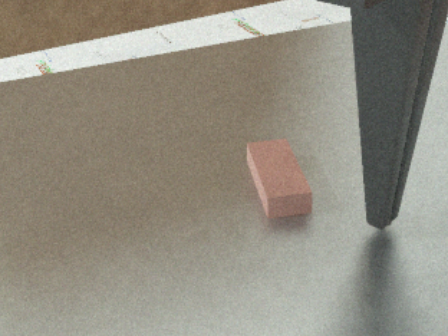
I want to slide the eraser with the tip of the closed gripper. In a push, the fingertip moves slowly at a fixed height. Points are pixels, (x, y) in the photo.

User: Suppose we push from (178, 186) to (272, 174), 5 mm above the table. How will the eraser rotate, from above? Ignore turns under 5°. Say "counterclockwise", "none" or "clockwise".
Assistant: clockwise
